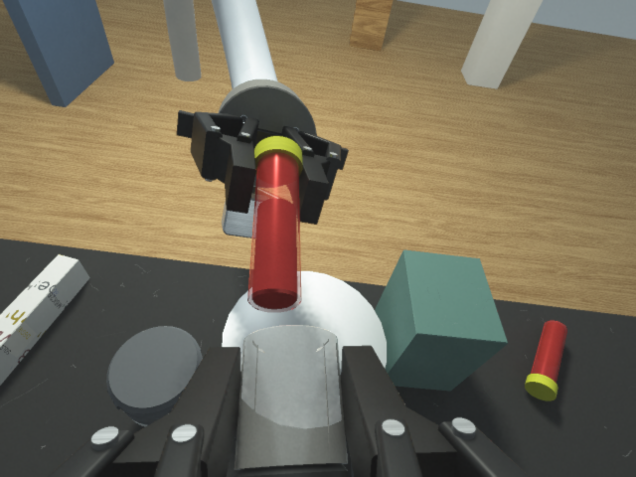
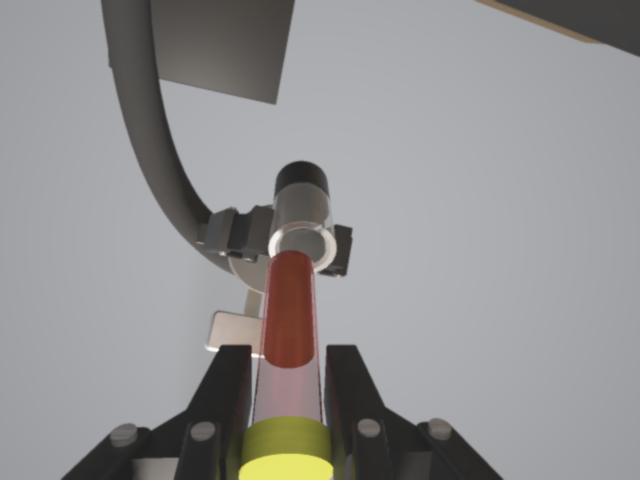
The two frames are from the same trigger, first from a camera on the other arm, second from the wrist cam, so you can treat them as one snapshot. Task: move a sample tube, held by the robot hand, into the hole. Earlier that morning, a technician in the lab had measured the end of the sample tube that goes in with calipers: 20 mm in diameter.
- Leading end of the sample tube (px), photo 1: (274, 303)
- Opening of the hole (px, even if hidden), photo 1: (290, 341)
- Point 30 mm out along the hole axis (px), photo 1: (290, 265)
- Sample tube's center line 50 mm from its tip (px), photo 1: (277, 200)
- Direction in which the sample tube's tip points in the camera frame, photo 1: [0.05, 0.82, -0.57]
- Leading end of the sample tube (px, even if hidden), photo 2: (290, 266)
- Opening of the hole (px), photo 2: (302, 249)
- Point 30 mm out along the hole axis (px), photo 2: (303, 296)
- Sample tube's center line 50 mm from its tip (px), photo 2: (288, 370)
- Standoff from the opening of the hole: 14.9 mm
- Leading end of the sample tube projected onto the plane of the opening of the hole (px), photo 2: (291, 245)
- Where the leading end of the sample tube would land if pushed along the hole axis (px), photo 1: (273, 343)
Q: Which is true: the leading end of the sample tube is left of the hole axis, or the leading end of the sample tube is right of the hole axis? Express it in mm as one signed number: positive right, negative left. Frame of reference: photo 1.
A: -5.8
